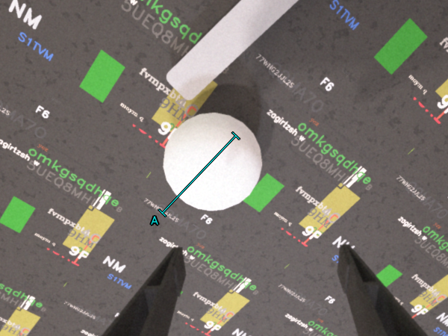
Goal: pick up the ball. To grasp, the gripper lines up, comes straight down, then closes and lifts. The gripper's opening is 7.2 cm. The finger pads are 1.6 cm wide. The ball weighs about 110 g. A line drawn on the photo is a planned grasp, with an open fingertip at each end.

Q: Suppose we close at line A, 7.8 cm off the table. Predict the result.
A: The fingers miss it, and close on air.
